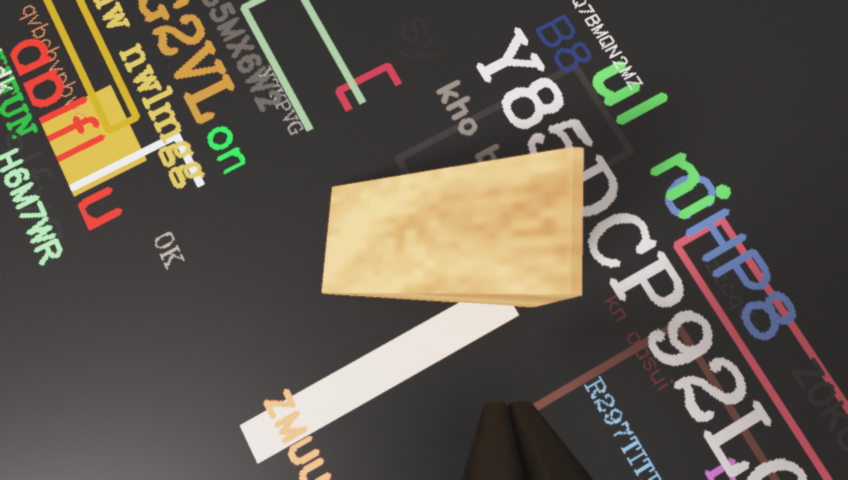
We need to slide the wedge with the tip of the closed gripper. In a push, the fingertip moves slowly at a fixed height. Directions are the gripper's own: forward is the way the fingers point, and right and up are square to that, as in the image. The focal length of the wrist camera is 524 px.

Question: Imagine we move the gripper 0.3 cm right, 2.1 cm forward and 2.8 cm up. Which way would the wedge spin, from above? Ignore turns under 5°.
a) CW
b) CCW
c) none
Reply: b
